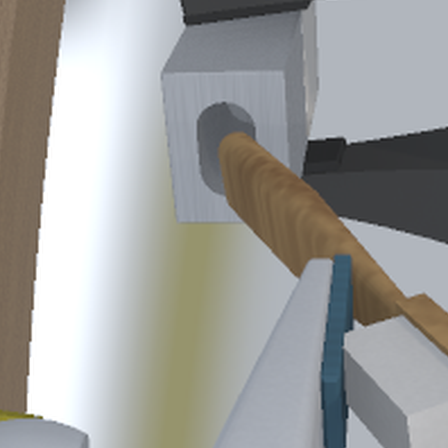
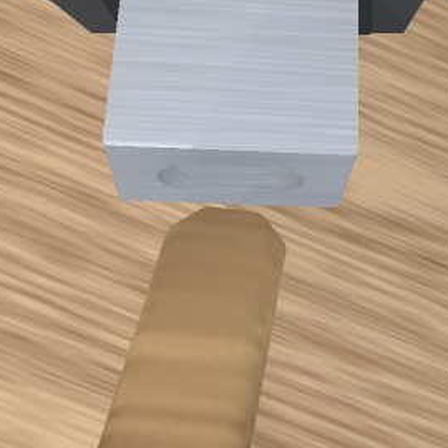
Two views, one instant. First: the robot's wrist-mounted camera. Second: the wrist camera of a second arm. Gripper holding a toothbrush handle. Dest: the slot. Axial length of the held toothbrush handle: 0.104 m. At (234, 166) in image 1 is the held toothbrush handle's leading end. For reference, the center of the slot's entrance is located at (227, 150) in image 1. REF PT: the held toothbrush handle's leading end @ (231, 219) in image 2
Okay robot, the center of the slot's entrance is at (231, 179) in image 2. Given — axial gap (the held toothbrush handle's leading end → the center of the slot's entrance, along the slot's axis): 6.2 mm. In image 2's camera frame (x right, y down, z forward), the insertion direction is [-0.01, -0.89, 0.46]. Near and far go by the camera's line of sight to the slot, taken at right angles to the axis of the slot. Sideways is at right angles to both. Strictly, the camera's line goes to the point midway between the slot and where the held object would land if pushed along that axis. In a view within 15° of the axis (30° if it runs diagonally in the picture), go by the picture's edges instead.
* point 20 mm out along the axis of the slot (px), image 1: (211, 199)
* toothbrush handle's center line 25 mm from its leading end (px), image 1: (276, 206)
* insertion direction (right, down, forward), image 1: [0.00, -0.52, 0.85]
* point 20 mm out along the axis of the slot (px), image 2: (222, 332)
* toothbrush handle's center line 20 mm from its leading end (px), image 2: (198, 352)
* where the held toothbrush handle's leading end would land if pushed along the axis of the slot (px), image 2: (234, 174)
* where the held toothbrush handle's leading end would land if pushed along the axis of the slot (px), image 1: (238, 152)

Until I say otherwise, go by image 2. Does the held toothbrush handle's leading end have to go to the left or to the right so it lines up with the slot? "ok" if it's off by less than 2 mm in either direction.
ok

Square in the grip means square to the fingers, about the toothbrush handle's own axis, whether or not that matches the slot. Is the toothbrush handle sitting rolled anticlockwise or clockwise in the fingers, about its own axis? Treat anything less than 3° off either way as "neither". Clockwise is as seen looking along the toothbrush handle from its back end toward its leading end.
anticlockwise

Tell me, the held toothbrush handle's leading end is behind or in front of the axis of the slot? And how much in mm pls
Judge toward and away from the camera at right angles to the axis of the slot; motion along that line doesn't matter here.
2.1 mm in front

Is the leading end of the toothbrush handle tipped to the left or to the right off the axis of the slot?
right

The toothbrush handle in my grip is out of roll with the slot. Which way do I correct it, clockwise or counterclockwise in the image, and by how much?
Clockwise, by 5°.

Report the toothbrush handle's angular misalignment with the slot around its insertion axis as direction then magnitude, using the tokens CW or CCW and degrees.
CCW 5

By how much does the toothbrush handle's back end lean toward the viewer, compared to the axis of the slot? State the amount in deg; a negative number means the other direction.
25
